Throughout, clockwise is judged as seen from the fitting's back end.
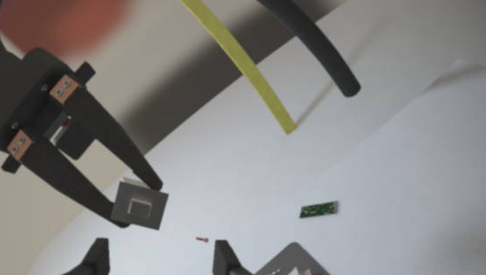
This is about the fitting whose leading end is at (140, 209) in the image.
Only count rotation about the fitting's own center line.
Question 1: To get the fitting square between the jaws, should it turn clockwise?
no
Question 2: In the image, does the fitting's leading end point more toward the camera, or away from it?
toward
